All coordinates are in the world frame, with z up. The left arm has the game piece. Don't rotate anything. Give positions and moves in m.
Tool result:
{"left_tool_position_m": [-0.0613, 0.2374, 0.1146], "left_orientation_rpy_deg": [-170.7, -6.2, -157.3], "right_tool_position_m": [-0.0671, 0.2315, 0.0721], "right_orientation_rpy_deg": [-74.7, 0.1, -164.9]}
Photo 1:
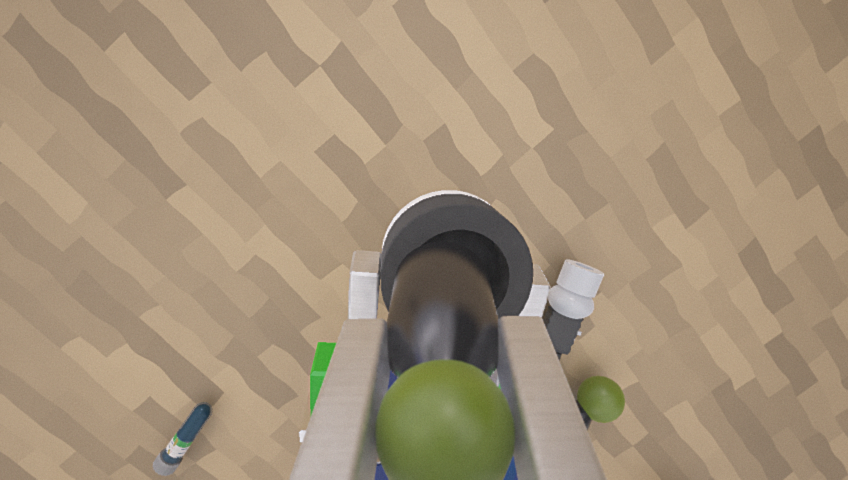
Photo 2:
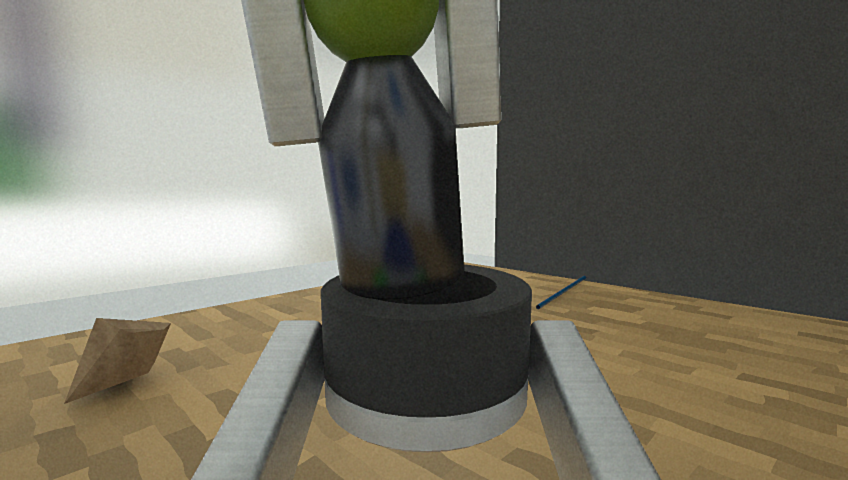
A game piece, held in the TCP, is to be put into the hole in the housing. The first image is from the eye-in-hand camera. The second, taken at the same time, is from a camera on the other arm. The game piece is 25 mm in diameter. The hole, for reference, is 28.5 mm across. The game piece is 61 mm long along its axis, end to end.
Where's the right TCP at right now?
[-0.0671, 0.2315, 0.0721]
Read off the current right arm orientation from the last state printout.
[-74.7, 0.1, -164.9]
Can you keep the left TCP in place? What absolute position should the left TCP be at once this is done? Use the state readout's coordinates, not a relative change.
[-0.0613, 0.2374, 0.1146]
